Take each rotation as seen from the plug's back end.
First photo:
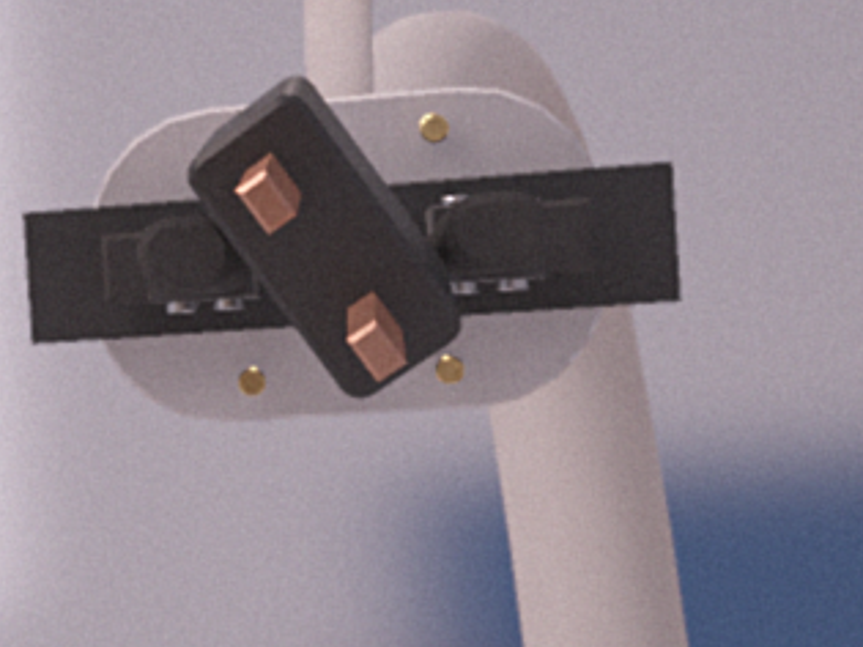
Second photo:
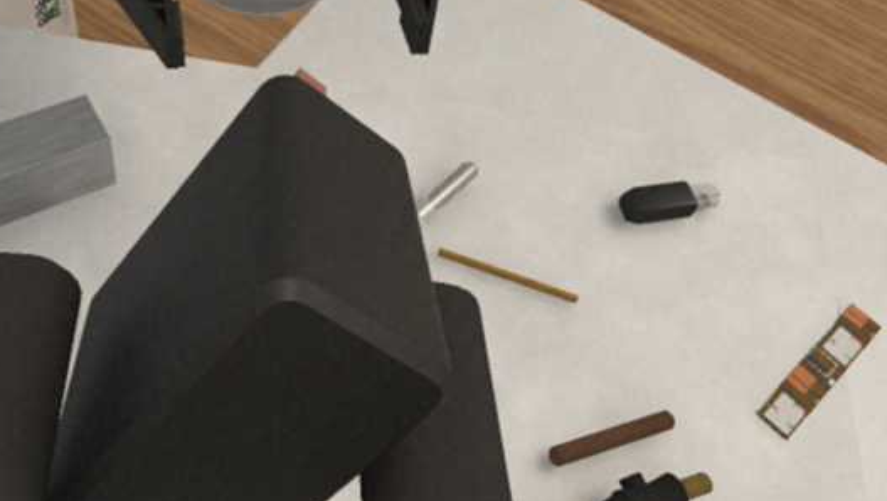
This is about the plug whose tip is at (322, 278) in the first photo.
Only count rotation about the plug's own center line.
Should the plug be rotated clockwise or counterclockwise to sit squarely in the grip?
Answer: counterclockwise
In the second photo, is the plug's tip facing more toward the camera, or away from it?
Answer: away
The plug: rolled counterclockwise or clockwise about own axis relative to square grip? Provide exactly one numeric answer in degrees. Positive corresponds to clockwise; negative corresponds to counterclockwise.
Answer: 32
